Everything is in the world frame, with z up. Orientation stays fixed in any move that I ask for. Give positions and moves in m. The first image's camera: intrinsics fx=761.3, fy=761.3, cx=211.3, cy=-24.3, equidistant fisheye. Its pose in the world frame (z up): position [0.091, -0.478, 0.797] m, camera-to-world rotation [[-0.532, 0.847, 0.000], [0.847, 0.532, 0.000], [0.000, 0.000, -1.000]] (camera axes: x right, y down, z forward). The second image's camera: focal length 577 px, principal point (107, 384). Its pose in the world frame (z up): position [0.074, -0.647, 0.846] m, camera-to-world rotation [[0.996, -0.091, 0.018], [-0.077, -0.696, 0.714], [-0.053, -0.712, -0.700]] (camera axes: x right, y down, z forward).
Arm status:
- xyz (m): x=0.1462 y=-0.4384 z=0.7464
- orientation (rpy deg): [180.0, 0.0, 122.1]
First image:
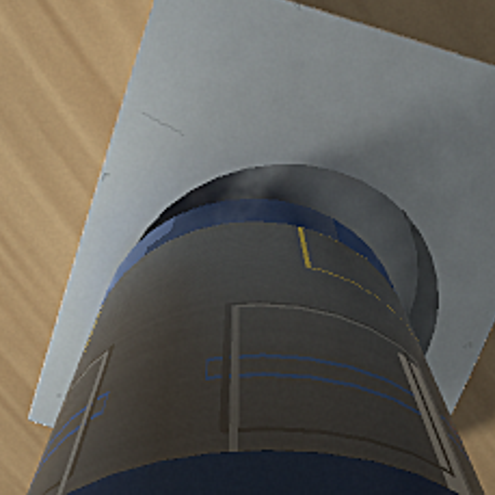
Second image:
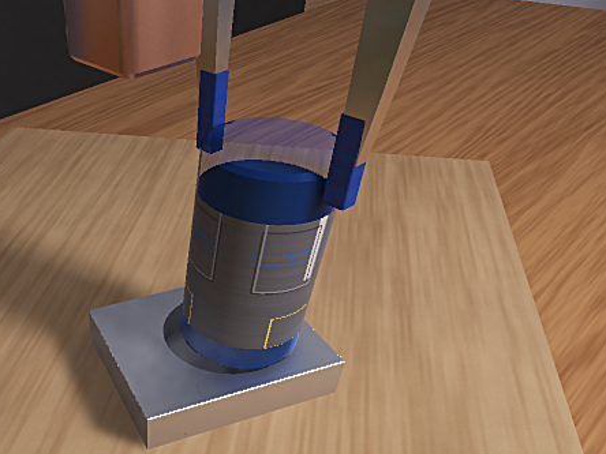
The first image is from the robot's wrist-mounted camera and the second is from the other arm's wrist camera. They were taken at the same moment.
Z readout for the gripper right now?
0.7464

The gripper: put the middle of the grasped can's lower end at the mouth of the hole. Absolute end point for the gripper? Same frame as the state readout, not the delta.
x=0.1417 y=-0.4346 z=0.7449
